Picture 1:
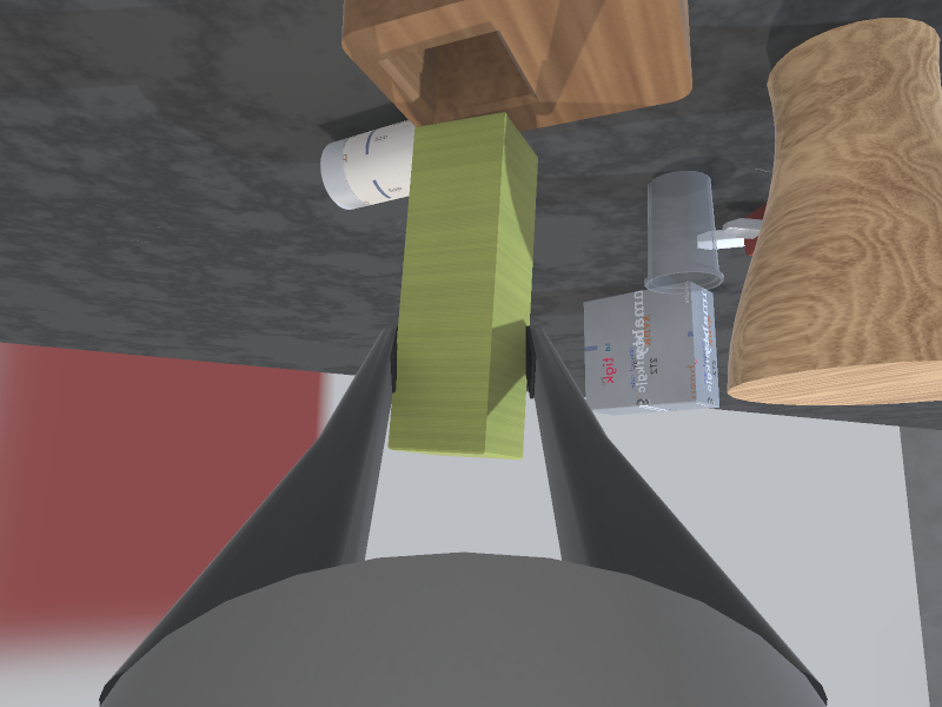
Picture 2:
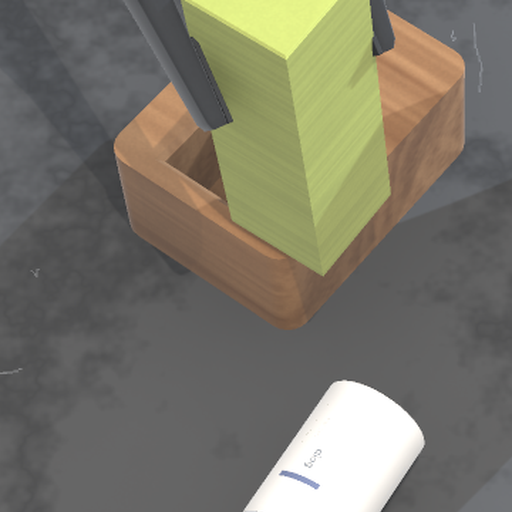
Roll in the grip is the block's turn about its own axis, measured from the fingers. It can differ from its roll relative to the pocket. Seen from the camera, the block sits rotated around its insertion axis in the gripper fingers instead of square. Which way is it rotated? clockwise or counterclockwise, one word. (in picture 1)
counterclockwise

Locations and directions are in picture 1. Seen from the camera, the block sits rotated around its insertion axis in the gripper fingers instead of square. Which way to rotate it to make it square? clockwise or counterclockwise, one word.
clockwise

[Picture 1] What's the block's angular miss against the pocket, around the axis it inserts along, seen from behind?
2 degrees counterclockwise

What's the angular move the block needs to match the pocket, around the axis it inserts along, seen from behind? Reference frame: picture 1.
2 degrees clockwise

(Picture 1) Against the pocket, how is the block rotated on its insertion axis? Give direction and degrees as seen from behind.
Anticlockwise 2°

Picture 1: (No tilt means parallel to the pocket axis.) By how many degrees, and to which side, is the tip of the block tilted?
3° to the right

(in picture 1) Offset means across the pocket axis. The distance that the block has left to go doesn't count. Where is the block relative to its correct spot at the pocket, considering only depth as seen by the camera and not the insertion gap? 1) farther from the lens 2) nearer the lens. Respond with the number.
1

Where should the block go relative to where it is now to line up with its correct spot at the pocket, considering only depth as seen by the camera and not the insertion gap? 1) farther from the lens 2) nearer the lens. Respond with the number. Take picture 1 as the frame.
2

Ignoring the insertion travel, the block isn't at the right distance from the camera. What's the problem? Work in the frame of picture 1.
It's too far from the camera.

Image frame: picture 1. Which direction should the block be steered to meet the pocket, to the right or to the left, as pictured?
It should be steered to the left.

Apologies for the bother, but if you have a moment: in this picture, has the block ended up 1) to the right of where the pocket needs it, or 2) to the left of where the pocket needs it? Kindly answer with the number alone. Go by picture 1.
1

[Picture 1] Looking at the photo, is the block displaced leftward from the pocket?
No
